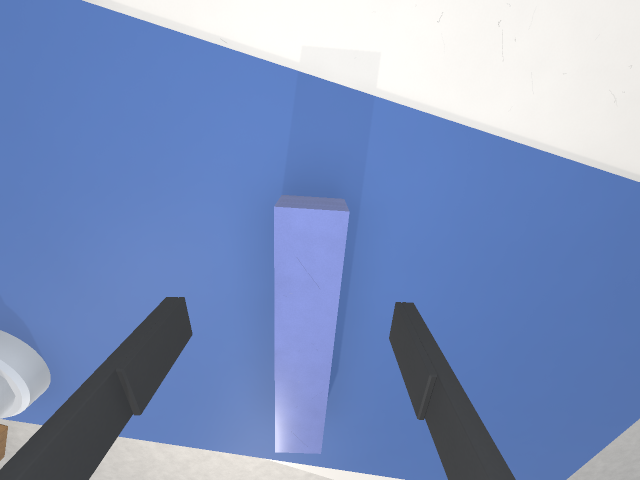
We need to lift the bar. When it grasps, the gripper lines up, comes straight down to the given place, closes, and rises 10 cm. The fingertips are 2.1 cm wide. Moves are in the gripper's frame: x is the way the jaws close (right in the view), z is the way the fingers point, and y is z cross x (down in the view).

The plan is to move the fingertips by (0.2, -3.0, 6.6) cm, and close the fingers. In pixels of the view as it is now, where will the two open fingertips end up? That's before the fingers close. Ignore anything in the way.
(234, 209) and (373, 213)

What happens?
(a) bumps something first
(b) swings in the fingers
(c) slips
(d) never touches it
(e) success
e

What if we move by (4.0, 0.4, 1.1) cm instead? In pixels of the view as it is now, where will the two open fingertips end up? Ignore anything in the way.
(283, 309) and (463, 313)

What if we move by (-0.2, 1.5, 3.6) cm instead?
(219, 295) and (368, 299)
